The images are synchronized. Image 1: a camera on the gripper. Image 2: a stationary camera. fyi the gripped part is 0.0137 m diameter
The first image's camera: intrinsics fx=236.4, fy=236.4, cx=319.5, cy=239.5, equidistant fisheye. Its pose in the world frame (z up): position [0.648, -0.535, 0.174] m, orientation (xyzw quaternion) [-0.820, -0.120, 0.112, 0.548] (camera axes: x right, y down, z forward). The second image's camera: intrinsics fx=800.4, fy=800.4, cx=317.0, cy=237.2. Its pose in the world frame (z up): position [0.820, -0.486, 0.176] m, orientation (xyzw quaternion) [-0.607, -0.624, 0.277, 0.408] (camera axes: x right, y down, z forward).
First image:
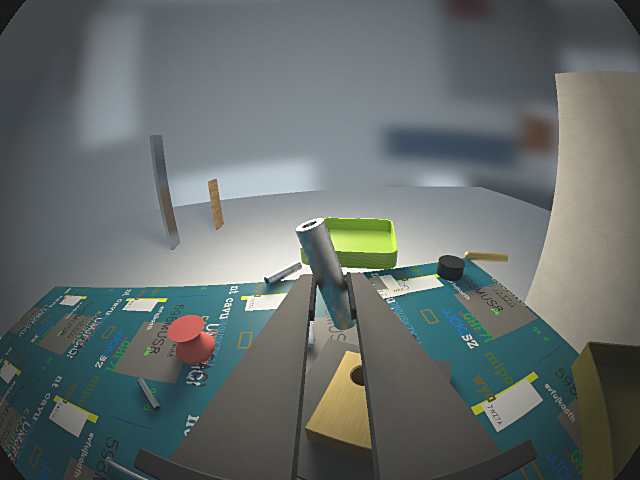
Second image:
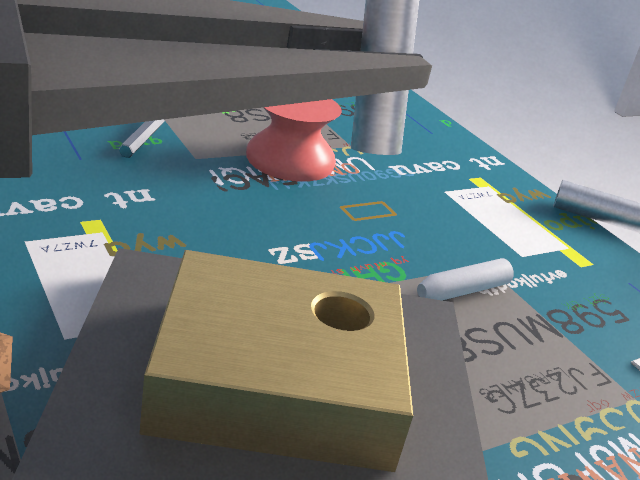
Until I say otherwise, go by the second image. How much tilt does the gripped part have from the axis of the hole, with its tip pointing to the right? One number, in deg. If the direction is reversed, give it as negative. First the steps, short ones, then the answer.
Tip at (375, 150)
30 mm back along its center line: (388, 35)
If it were straight, that would be at (401, 42)
The difference has a component of 14.3 px to the left
At about 3.94 px/mm, that's 14.3 / 3.94 = 3.6 mm
Its back end leans asin(3.6 / 30) = 7° that way, so its tip points to the right
Answer: 7

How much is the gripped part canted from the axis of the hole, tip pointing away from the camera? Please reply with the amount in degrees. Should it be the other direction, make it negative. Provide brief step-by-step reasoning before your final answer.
If it were straight, the gripped part would be seen about 66° from end-on
It's seen about 81° from end-on
Its back end leans 81 - 66 = 15° further from the camera, so its tip points nearer to the camera
Answer: -15

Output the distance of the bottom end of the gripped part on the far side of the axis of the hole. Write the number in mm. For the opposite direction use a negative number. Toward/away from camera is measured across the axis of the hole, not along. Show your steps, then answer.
The second image: tip at (375, 150), hole at (342, 310)
The first image: tip at (346, 321), hole at (363, 375)
Let g be the gap along the axis, d the offset away from the second image's camera, and s the offset to the right in the second image
s ≈ -1.3 mm
In the second image it looks 43.8 mm out along the axis: 0.81 g + 0.58 d = 43.8
In the first image it looks -12.7 mm across the axis (right is positive): -0.95 d + 0.32 s = -12.7
Solving: g = 44.8 mm, d = 12.9 mm
Answer: 12.9

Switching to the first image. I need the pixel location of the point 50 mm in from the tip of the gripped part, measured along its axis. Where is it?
(314, 238)

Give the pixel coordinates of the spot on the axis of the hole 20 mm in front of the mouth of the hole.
(366, 356)

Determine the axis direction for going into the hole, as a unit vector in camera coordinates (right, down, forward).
[0.05, 0.93, 0.37]

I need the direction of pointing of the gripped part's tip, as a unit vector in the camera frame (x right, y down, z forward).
[0.33, 0.89, 0.32]

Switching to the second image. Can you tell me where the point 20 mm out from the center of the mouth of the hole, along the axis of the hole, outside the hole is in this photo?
(356, 251)

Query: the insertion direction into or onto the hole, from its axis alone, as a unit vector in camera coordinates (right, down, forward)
[-0.17, 0.84, 0.51]

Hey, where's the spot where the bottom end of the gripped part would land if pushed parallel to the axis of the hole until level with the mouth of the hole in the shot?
(344, 284)

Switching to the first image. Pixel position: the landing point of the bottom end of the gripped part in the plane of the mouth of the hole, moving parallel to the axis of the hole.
(345, 369)

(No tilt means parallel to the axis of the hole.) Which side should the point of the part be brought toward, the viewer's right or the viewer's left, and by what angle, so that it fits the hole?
The viewer's left, 16°
